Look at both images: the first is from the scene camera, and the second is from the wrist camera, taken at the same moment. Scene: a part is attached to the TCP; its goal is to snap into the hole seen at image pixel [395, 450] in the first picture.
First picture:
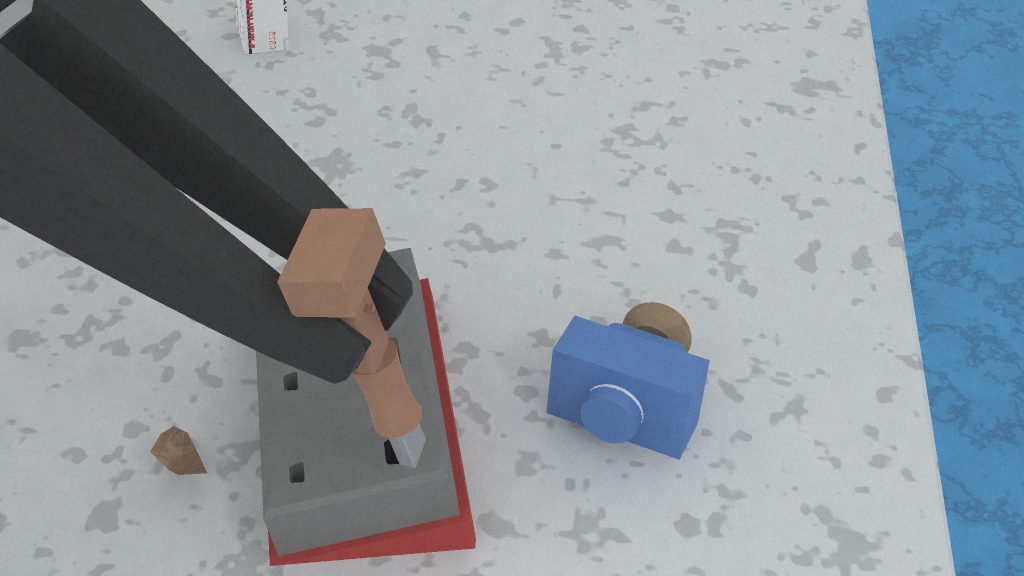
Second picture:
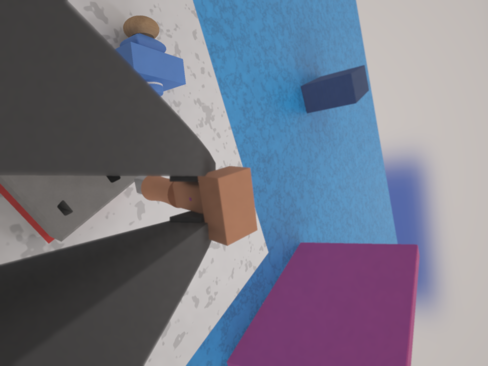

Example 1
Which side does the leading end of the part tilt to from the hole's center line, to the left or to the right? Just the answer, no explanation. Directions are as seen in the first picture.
Right

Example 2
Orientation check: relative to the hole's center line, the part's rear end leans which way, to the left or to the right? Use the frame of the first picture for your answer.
Left

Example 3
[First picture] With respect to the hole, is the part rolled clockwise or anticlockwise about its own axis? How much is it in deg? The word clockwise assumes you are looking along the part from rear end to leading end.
Clockwise, 22.8°

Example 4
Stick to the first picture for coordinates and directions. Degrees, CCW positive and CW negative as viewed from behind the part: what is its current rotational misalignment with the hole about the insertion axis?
-22.8°

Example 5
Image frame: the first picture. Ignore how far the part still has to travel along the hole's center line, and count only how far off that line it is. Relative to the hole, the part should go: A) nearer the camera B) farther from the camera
B

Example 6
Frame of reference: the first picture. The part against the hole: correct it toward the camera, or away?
away

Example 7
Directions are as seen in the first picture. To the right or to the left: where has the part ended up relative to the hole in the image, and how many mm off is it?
To the right, 4.4 mm

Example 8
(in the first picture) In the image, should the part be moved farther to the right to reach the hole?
No
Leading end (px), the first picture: [412, 453]
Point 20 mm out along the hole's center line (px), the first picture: [381, 404]
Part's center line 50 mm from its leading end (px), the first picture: [362, 332]
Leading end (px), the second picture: [139, 184]
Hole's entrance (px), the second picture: [111, 173]
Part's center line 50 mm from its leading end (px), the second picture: [191, 195]
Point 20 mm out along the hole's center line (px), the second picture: [128, 174]
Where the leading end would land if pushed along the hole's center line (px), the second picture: [130, 183]
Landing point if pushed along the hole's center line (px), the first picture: [419, 476]

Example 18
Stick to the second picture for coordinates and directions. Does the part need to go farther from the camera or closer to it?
Closer to the camera, by 12.5 mm.
